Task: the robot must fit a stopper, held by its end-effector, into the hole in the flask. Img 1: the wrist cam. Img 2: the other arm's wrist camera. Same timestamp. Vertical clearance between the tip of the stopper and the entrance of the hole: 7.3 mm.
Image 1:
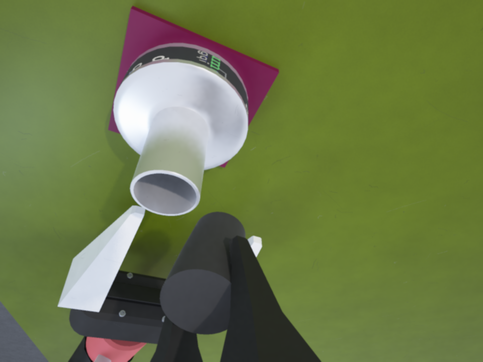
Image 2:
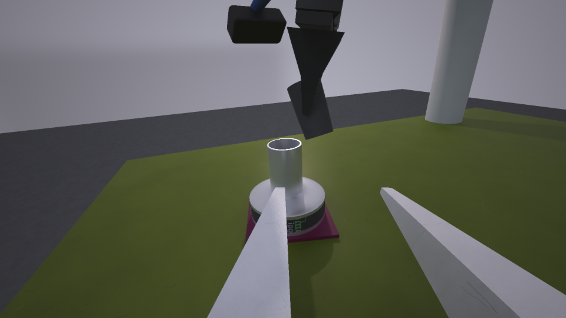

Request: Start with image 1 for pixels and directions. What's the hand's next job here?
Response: Swing the stopper's back end 8° right and 23° farther from the camera, pivoting on its tip. Shift the stopper 26.4 mm left and 13.6 mm closer to the camera. Then push it straight in.
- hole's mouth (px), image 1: [165, 195]
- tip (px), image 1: [219, 234]
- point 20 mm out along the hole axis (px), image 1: [156, 233]
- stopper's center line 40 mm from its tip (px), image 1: [202, 295]
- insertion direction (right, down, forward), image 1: [0.02, -0.73, 0.69]
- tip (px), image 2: [319, 135]
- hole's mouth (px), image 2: [284, 143]
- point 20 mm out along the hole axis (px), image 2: [282, 120]
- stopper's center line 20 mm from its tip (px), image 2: [312, 112]
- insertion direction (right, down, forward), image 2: [0.05, 0.91, 0.40]
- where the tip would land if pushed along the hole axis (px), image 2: [319, 144]
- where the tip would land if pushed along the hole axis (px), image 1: [220, 221]
